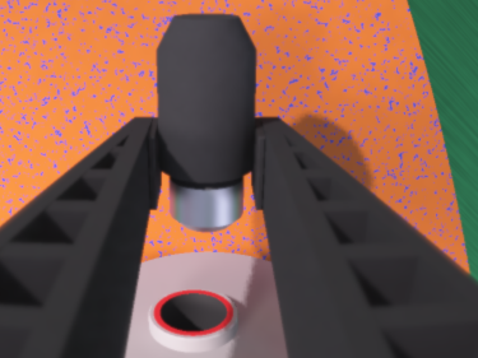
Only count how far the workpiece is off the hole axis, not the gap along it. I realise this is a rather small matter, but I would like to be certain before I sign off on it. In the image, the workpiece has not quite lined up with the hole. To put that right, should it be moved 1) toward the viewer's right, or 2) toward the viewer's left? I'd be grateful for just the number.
2

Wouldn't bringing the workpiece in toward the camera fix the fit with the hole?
No

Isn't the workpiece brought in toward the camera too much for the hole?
Yes
